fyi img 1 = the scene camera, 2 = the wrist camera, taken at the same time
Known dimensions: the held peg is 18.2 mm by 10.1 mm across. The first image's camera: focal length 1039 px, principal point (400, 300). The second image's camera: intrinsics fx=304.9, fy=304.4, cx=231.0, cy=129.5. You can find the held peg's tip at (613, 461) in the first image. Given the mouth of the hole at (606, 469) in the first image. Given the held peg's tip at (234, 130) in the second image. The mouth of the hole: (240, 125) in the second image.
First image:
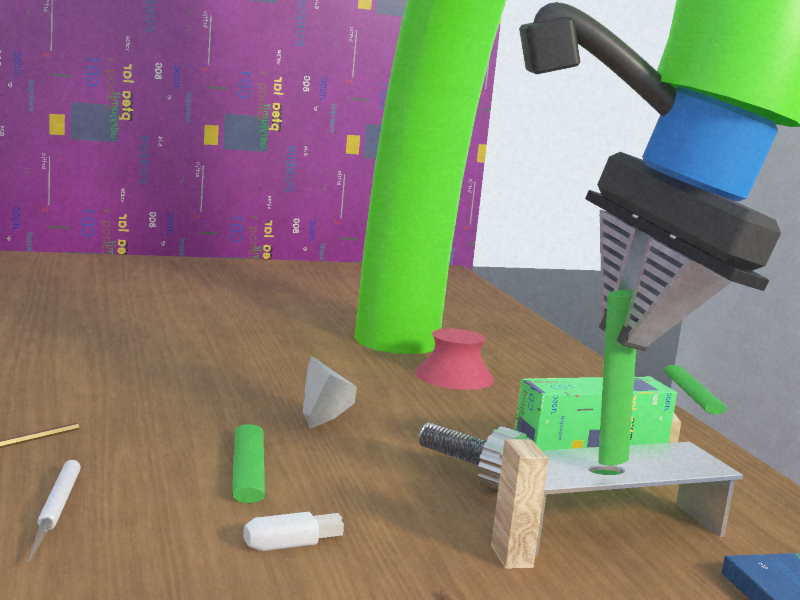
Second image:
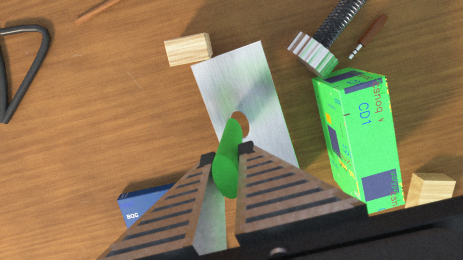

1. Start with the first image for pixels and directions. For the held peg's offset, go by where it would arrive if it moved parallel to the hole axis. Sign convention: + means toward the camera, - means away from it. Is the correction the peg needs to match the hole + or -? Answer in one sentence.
The correction is -.
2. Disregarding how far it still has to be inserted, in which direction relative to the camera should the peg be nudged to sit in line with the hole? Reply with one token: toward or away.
away
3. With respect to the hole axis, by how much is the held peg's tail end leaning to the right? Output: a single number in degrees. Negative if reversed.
-5
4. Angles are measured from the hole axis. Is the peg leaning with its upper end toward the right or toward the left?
Its upper end is leaning toward the left.
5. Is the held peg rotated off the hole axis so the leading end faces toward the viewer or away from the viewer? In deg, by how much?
away, 6°
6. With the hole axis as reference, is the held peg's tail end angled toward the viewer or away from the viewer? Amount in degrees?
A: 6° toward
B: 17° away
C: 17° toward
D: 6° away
A
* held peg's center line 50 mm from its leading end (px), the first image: (618, 375)
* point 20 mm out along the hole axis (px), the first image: (611, 435)
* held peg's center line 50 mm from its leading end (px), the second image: (231, 148)
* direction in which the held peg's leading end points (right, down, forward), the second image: [0.04, -0.19, 0.98]
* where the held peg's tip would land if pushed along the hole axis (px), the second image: (233, 127)
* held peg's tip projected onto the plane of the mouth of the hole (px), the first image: (611, 473)
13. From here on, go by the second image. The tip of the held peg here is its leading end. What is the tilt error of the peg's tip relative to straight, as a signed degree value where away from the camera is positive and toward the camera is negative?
+7°
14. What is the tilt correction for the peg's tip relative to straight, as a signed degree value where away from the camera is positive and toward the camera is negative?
-7°
